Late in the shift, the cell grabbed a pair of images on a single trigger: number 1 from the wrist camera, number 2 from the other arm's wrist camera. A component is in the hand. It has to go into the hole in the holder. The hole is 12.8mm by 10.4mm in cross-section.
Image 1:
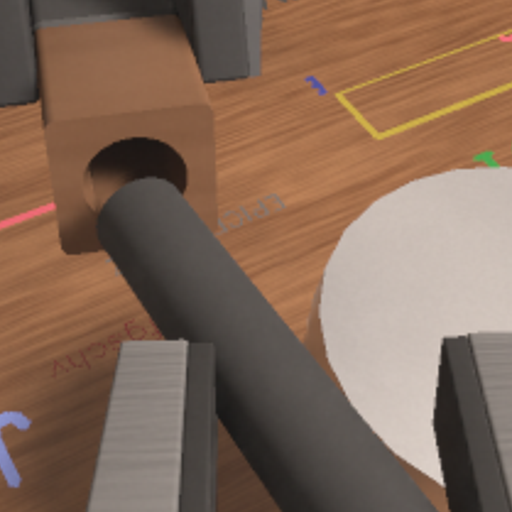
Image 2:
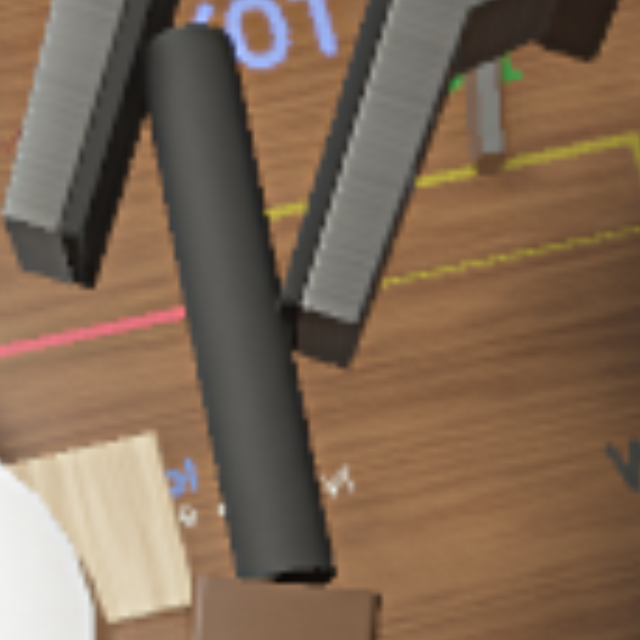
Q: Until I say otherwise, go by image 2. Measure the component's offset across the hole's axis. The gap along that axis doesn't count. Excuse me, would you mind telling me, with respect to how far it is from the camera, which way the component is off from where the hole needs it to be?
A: Too far from the camera
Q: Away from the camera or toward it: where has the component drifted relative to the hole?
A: Away from it
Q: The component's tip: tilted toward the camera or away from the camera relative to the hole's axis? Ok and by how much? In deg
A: Toward, 1°
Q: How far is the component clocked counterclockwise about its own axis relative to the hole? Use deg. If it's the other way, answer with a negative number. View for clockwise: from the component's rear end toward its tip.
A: 0
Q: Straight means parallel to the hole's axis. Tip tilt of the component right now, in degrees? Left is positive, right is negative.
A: -16°
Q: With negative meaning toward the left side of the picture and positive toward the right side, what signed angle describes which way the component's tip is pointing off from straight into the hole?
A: +16°
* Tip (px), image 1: (140, 217)
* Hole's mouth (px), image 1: (135, 181)
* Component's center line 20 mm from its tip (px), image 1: (214, 317)
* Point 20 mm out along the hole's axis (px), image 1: (159, 287)
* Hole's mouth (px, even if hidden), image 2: (285, 606)
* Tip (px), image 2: (288, 584)
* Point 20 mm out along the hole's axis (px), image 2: (300, 425)
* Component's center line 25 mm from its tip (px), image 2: (246, 367)
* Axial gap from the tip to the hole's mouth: 0.003 m
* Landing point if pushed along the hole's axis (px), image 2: (285, 613)
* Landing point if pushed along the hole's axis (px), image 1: (136, 202)
